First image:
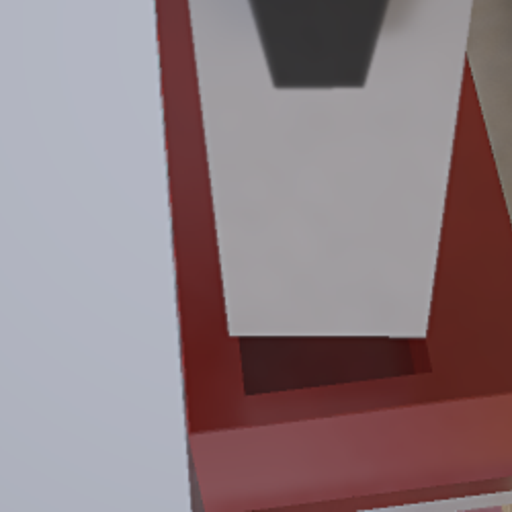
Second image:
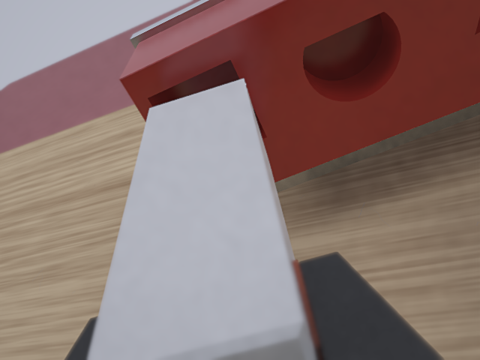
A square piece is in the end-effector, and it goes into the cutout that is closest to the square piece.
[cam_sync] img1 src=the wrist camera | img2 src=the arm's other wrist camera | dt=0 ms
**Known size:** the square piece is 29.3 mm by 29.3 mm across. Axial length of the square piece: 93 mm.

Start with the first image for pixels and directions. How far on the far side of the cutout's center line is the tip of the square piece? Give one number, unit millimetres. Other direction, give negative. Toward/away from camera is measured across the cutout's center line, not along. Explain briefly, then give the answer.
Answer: The first image: tip at (326, 254), cutout at (325, 297)
The second image: tip at (211, 134), cutout at (209, 118)
Let g be the gap along the axis, d the offset away from the first image's camera, and s the offset to the right in the first image
s ≈ 0.0 mm
In the first image it looks 6.7 mm out along the axis: 0.43 g + 0.9 d = 6.7
In the second image it looks 5.0 mm out along the axis: 0.42 g - 0.32 d + 0.85 s = 5.0
Solving: g = 12.9 mm, d = 1.3 mm
Final answer: 1.3
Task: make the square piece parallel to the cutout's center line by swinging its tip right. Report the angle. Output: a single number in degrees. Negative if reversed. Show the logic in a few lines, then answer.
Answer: Tip at (326, 254)
30 mm back along its center line: (327, 144)
If it were straight, that would be at (328, 152)
The difference has a component of 1.5 px left
At about 7.18 px/mm, that's 1.5 / 7.18 = 0.2 mm
Its tail end leans asin(0.2 / 30) = 0° that way
Final answer: 0
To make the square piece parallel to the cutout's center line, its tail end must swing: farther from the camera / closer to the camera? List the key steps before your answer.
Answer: If it were straight, the square piece would be seen about 28° from end-on
It's seen about 30° from end-on
Its tail end leans 30 - 28 = 2° farther from the camera, so its tip points closer to the camera
Final answer: Closer
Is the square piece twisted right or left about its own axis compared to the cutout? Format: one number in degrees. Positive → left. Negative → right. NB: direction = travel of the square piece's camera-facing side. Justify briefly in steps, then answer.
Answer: Across its tip, its midline runs from (241, 254) to (412, 254)
Matched to the cutout, that would run from (242, 264) to (410, 244)
So it's rolled about 8° left
Final answer: 8
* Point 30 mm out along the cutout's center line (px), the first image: (327, 206)
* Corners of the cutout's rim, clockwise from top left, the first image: (226, 228), (399, 207), (432, 372), (244, 395)
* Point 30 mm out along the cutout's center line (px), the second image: (206, 163)
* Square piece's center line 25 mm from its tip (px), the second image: (213, 175)
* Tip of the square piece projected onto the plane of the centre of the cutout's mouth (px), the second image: (212, 117)
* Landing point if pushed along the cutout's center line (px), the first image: (326, 290)
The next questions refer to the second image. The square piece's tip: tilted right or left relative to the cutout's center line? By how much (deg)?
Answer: 2° left
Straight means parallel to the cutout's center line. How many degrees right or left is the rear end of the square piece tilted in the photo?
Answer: 2° right.
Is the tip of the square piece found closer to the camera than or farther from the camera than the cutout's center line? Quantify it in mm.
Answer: 0.4 mm closer
